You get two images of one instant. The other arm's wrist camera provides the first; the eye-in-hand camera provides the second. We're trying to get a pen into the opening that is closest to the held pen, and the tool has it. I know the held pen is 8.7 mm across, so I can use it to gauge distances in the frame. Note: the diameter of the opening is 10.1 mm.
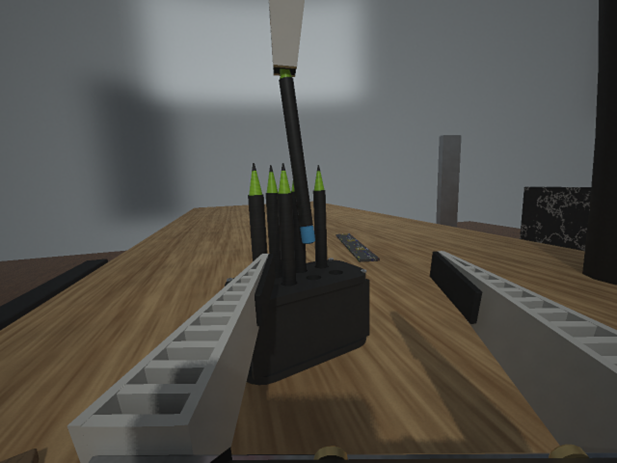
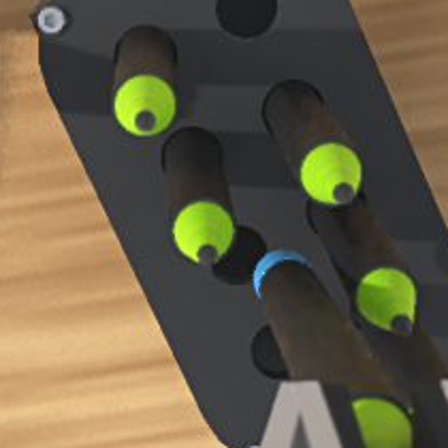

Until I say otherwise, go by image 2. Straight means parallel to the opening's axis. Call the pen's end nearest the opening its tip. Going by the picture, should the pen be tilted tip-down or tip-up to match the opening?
tip-up
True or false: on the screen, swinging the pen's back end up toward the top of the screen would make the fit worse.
True
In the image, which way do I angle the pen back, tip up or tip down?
Tip up
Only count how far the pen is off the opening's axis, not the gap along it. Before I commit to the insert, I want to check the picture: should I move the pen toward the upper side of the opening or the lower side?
Move it toward the lower side in the picture.
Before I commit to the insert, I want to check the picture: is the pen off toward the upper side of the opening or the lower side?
It's off toward the upper side in the picture.
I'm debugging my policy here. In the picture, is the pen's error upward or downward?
Upward
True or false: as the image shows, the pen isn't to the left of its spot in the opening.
True
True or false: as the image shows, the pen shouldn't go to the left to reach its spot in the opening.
False
